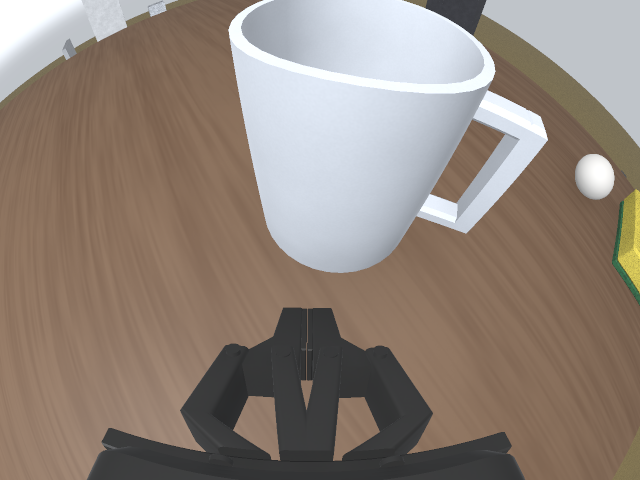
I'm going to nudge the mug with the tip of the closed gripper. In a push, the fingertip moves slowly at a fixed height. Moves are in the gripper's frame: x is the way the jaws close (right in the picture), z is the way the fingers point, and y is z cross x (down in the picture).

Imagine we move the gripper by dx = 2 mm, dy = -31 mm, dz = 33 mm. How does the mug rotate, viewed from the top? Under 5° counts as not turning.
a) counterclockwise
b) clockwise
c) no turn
b

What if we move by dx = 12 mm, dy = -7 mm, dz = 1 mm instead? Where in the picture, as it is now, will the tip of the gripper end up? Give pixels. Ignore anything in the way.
[338, 308]
